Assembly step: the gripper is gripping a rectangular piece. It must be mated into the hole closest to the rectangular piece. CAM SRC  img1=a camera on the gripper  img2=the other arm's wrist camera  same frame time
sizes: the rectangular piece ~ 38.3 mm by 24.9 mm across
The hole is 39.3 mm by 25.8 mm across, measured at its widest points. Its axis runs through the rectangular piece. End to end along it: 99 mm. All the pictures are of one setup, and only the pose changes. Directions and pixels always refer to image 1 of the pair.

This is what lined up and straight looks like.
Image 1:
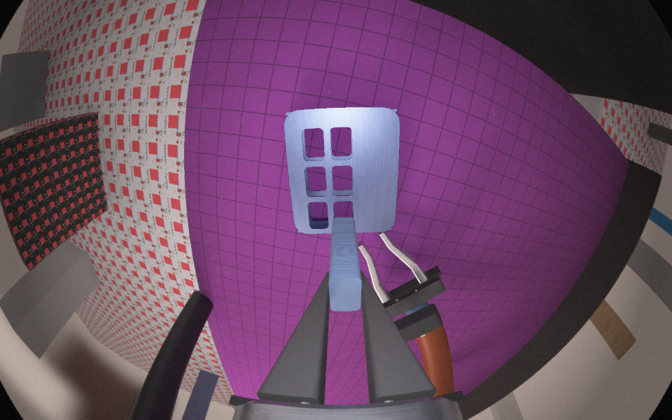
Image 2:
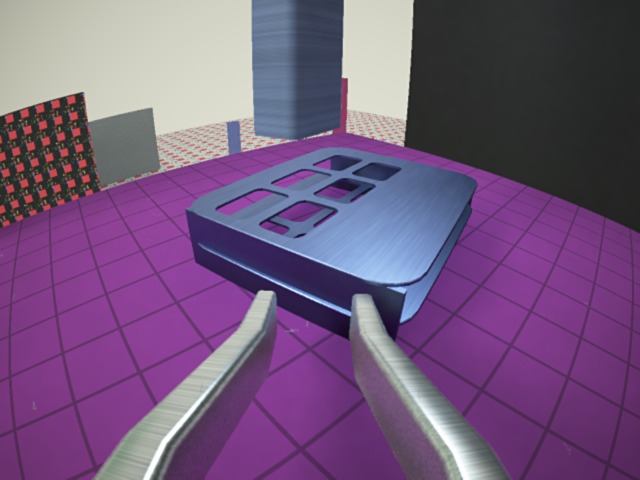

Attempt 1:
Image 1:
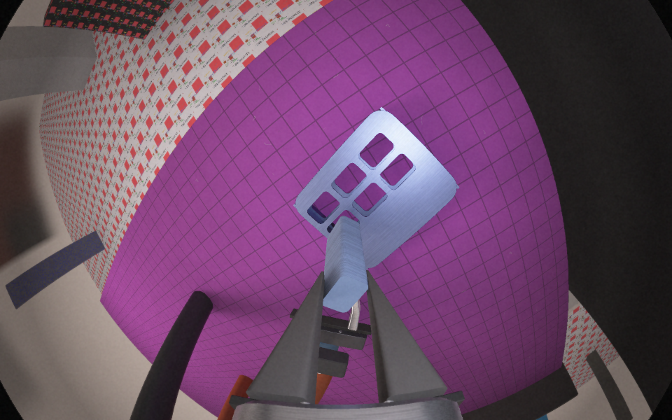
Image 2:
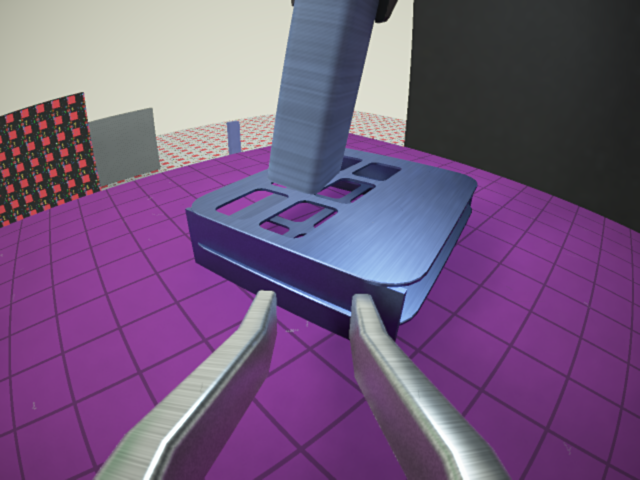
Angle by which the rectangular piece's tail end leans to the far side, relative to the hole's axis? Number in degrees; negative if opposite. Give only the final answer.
3
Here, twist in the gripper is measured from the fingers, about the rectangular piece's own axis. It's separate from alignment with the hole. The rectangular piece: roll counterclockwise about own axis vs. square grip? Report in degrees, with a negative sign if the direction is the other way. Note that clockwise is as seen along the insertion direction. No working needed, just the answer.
-31
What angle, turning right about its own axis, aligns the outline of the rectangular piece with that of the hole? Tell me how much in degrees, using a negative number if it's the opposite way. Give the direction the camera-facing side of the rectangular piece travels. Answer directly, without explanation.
12
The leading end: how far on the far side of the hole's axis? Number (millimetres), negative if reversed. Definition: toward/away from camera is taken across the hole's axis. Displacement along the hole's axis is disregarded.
-2.6
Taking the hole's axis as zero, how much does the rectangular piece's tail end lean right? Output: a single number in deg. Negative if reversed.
10
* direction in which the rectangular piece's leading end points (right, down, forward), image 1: [0.02, -0.42, 0.91]

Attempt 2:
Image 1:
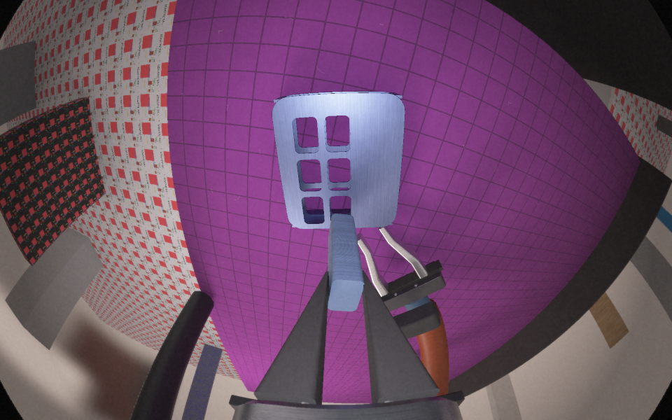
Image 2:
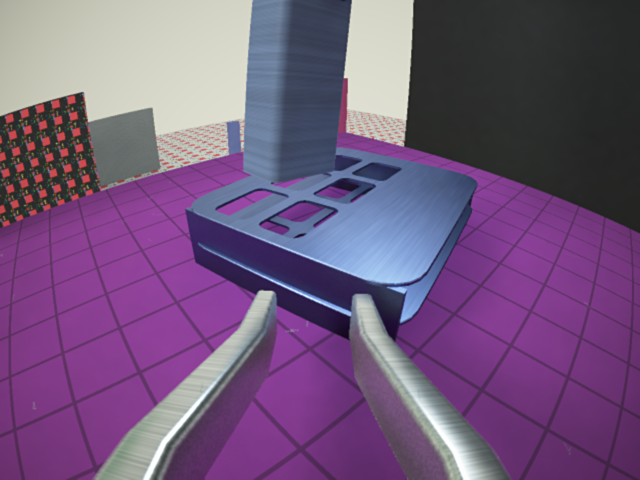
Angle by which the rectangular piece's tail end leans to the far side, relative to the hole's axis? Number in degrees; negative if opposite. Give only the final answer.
-4
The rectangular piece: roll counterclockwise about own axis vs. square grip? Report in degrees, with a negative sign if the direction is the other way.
-10
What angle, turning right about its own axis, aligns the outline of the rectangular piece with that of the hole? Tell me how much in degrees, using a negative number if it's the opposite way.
-10
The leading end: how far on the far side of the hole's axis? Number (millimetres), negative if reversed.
7.6
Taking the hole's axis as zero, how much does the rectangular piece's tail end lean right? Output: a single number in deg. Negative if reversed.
2
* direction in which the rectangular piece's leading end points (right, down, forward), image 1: [-0.02, -0.48, 0.88]
